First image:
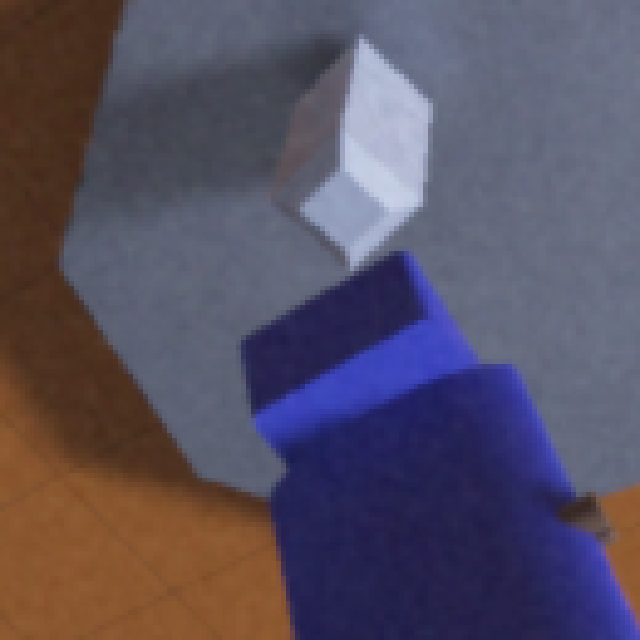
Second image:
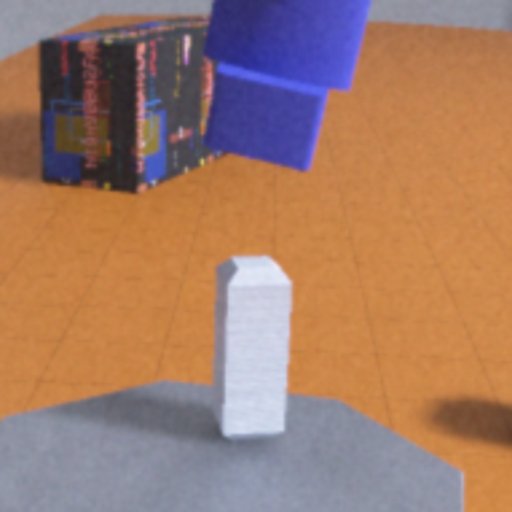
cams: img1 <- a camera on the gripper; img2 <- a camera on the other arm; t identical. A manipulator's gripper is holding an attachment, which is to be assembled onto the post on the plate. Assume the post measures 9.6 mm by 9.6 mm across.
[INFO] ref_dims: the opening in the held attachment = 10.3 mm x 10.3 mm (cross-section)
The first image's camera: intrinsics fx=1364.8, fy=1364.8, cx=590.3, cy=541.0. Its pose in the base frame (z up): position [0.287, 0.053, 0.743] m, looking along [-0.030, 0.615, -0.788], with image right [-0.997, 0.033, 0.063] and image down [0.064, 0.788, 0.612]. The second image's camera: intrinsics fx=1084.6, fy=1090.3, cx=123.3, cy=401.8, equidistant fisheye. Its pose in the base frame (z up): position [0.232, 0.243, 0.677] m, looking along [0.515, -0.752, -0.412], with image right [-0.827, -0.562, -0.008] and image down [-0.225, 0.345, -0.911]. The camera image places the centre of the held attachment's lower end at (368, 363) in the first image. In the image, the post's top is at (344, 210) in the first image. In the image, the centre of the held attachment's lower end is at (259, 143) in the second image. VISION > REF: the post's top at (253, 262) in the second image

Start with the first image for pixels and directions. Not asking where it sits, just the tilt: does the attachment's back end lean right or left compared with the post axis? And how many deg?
right, 12.9 degrees

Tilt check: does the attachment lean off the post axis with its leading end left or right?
left

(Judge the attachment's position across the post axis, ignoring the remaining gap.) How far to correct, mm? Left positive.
3.9 mm

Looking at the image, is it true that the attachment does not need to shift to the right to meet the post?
Yes

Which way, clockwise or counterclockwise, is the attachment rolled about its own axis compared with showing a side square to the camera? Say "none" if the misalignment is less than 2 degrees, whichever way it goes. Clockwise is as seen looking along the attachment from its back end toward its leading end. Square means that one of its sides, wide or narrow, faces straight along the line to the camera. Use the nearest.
counterclockwise

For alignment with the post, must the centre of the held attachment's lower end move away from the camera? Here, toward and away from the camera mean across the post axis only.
no

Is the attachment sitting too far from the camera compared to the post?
Yes

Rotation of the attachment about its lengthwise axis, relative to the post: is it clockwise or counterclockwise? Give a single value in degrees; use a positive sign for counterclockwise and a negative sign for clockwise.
-17.7

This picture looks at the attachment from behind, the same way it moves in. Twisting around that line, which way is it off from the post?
Clockwise.
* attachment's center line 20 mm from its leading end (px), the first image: (416, 513)
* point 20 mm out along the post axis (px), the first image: (323, 320)
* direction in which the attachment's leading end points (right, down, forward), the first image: [-0.28, -0.61, 0.74]
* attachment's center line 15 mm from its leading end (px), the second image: (282, 43)
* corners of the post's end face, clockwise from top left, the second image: (231, 257), (267, 256), (275, 267), (238, 268)
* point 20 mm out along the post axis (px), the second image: (257, 131)
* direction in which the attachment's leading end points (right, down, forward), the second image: [-0.16, 0.83, 0.54]
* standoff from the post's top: 19.1 mm
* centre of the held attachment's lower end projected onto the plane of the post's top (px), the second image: (256, 273)
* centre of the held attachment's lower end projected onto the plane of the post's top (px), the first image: (382, 255)

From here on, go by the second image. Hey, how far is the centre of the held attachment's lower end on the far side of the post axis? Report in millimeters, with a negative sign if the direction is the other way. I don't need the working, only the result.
-5.3

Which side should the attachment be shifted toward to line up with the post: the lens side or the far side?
the far side
